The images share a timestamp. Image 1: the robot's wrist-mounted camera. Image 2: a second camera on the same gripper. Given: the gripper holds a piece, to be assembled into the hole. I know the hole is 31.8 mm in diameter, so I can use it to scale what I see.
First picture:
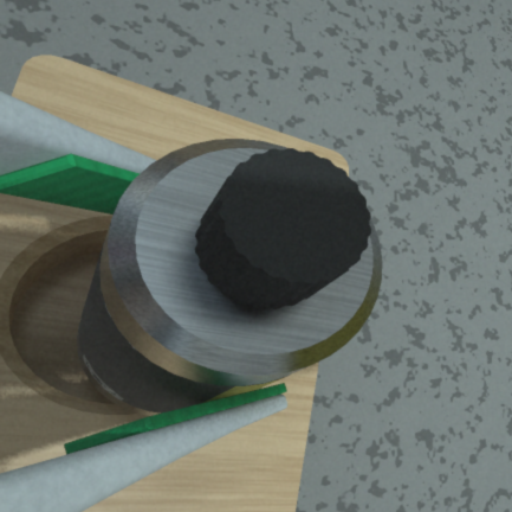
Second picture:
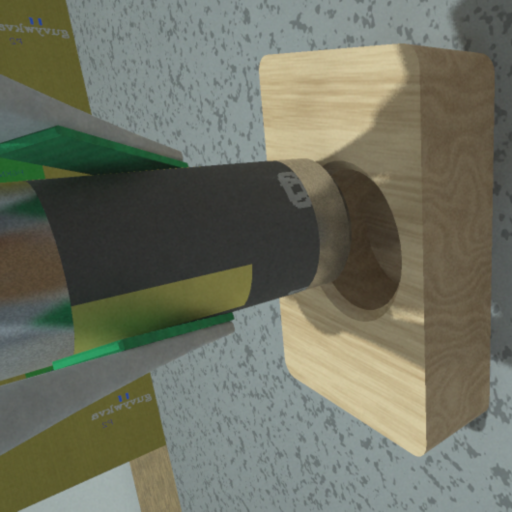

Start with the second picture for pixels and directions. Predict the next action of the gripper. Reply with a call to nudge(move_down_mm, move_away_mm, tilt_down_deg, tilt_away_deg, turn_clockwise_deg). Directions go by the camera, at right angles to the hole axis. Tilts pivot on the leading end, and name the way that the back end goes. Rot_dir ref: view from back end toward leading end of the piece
nudge(6.0, -5.8, 0, 0, 0)

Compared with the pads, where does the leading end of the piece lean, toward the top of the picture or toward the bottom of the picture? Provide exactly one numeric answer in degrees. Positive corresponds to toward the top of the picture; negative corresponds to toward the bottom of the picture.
0

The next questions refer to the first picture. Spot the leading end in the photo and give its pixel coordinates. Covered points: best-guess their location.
(178, 338)

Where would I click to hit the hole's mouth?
(133, 311)

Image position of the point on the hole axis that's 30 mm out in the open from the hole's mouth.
(158, 268)

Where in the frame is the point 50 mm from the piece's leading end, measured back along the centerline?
(248, 267)

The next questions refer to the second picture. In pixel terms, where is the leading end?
(319, 220)

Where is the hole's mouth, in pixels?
(347, 242)

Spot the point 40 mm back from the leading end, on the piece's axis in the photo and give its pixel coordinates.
(99, 261)

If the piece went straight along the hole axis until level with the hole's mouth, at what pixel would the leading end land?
(327, 219)

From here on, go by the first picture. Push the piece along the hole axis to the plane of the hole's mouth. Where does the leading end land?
(176, 340)

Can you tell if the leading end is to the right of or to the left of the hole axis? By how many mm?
right, 7 mm

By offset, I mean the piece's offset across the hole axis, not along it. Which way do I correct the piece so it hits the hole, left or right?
left
